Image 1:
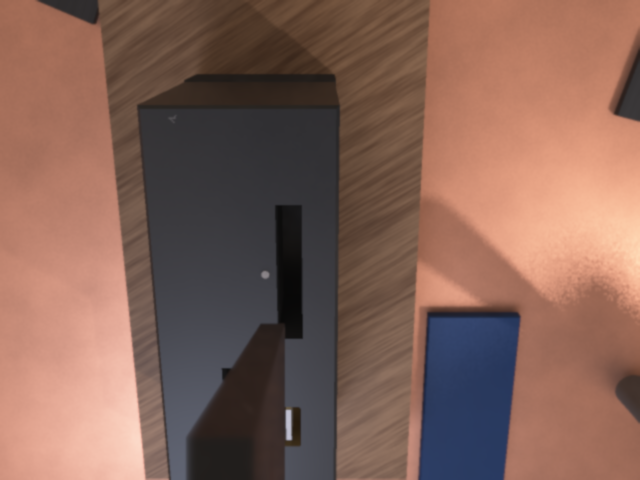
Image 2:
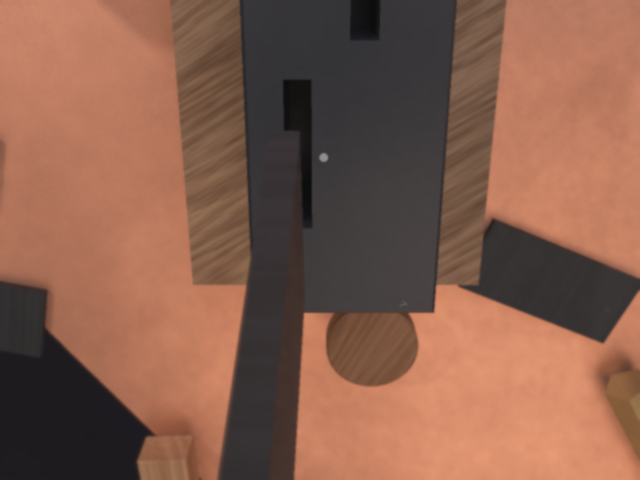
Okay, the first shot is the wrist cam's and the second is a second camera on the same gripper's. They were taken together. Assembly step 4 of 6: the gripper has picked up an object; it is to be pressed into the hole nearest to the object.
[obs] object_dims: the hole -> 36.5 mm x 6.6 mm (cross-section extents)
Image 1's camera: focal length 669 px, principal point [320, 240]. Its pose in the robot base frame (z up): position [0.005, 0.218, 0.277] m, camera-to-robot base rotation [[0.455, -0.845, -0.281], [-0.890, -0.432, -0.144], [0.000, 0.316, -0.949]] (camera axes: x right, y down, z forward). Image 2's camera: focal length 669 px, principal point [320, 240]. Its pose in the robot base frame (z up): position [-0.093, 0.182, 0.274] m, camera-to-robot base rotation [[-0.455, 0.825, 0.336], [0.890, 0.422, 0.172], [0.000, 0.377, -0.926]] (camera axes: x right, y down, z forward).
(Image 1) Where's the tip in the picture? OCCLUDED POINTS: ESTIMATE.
[272, 421]
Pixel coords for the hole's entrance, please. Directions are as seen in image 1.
[289, 274]
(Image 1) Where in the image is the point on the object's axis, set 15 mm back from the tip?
[268, 445]
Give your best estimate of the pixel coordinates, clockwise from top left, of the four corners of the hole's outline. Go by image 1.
[274, 204], [301, 204], [302, 339], [277, 339]
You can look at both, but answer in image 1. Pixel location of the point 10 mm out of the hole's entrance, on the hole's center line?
[287, 289]
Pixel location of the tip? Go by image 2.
[289, 223]
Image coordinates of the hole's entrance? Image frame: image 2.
[298, 157]
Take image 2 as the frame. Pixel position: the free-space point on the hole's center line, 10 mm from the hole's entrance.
[296, 168]
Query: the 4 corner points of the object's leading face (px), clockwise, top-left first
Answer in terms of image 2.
[269, 130], [300, 130], [305, 298], [280, 298]
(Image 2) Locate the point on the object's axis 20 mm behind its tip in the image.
[280, 321]
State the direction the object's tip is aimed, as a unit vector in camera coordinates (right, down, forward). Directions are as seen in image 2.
[0.03, -0.67, 0.74]
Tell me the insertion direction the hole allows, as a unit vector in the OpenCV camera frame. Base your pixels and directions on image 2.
[0.00, -0.38, 0.93]
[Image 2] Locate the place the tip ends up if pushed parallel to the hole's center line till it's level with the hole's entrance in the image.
[299, 136]
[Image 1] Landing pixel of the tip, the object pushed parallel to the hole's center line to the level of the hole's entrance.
[288, 292]
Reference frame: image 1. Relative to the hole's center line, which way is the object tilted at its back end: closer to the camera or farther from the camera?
closer
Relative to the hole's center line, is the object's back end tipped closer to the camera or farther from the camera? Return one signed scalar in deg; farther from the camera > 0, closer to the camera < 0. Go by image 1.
-20
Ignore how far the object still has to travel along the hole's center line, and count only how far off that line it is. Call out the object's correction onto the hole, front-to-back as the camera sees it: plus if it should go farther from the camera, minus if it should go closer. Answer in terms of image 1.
-5 mm
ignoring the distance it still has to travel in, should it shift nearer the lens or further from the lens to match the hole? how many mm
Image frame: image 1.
nearer the lens, 5 mm
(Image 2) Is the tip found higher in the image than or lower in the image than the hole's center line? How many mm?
5 mm higher
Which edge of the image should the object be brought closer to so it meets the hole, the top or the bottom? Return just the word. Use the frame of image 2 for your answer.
bottom
